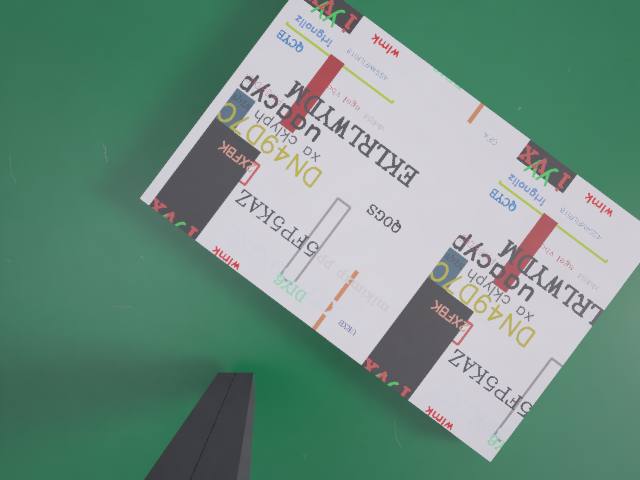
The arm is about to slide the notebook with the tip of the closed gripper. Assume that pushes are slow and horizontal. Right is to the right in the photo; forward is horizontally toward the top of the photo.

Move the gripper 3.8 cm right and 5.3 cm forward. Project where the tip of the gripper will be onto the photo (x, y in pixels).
(361, 210)

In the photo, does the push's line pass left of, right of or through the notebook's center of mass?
Left of it

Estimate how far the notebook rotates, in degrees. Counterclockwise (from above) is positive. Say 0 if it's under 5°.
-12
